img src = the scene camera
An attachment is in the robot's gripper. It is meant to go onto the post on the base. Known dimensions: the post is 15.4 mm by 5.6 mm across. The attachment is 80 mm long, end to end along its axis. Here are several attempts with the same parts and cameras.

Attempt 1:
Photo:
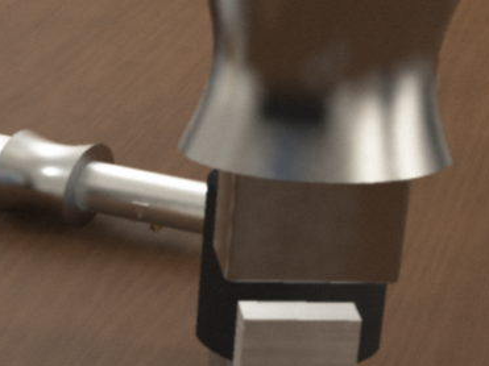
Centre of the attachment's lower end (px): (304, 264)
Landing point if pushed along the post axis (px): (299, 310)

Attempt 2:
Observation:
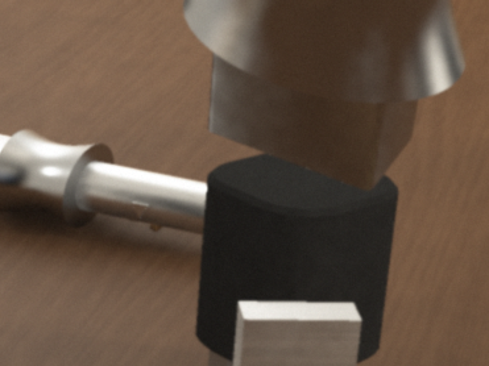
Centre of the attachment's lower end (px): (309, 134)
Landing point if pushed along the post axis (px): (290, 320)

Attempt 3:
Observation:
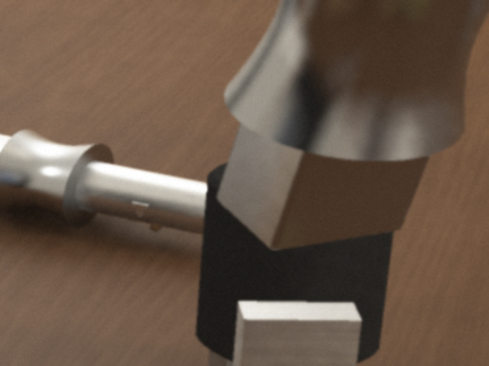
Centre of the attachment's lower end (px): (309, 214)
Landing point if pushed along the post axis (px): (299, 310)

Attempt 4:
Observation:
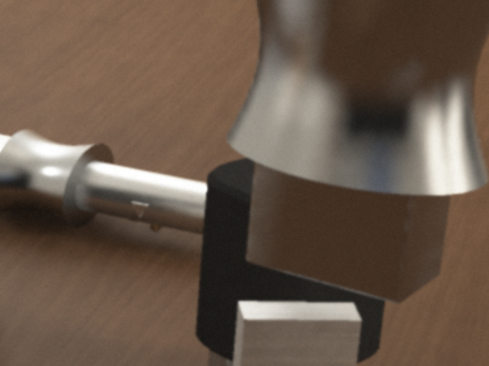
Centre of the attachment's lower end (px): (342, 268)
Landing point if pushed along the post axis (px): (337, 310)

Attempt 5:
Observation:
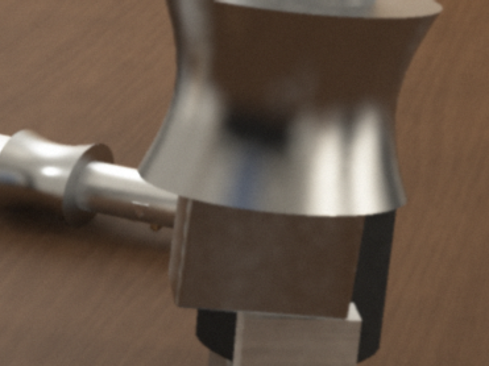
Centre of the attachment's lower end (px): (256, 296)
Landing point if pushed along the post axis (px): (254, 310)

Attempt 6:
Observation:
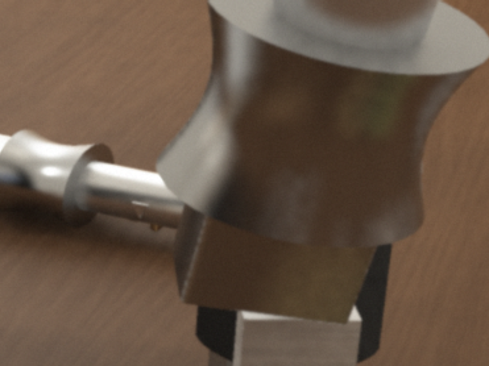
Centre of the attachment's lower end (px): (258, 285)
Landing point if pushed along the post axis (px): (256, 310)

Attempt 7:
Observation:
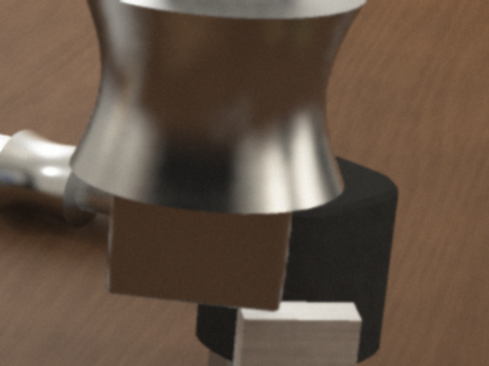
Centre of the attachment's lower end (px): (196, 282)
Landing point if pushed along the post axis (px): (194, 307)

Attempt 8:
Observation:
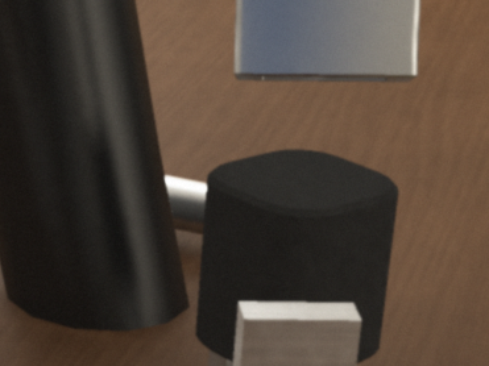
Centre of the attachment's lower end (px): (324, 79)
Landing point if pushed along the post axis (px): (301, 296)
